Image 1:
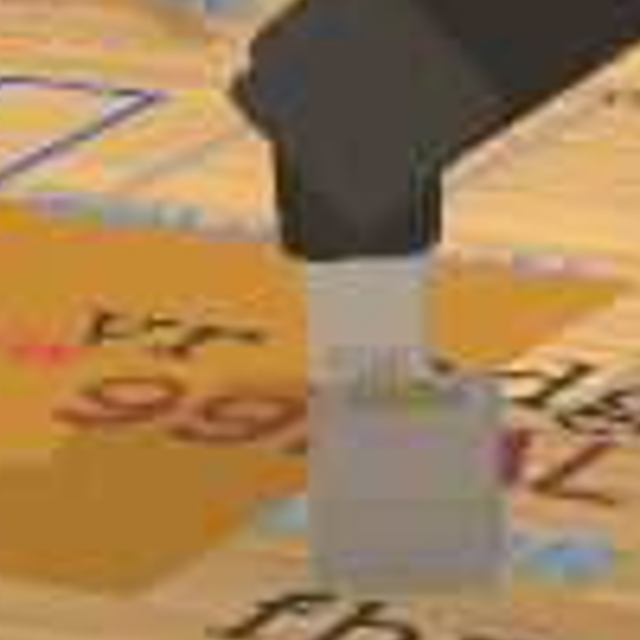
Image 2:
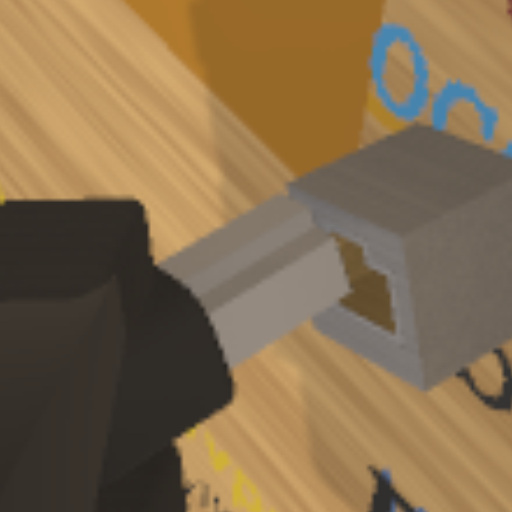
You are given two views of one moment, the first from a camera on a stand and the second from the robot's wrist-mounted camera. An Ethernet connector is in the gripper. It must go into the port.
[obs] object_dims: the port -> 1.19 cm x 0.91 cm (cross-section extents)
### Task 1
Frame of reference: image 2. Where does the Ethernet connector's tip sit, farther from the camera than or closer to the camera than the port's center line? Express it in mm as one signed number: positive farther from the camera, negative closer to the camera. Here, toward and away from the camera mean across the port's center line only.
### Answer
1
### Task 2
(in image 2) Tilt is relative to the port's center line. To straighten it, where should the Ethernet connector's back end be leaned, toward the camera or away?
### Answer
It should be leaned toward the camera.
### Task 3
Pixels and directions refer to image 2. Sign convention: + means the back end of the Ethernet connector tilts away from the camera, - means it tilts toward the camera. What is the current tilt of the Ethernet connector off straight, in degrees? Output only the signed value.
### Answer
+6
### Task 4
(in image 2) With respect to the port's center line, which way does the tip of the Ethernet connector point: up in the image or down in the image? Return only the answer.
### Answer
Up
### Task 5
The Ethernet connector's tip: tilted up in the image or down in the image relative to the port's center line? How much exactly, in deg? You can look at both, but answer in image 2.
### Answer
Up, 4°
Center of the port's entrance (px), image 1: [406, 399]
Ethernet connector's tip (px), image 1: [371, 369]
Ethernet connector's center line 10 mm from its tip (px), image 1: [364, 279]
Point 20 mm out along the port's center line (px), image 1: [404, 208]
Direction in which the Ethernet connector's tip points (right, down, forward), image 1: [0.13, 0.88, 0.45]
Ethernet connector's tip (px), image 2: [311, 244]
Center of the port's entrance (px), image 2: [354, 286]
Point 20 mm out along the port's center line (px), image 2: [182, 379]
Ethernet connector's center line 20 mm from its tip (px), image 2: [135, 351]
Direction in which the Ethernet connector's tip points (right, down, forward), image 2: [0.71, -0.47, 0.52]
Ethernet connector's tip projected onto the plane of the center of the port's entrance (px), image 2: [325, 237]
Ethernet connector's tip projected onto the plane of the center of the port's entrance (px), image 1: [371, 386]
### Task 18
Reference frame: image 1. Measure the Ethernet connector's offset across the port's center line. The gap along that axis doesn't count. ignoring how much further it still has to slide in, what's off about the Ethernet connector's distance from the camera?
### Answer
it's too far
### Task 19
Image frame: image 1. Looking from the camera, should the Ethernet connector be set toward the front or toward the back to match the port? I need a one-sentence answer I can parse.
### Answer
It should be set toward the front.
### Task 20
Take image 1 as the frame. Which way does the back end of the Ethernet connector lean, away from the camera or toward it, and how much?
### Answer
Toward the camera, 7 degrees.
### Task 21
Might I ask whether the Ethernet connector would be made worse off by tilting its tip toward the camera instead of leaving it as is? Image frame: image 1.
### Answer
No
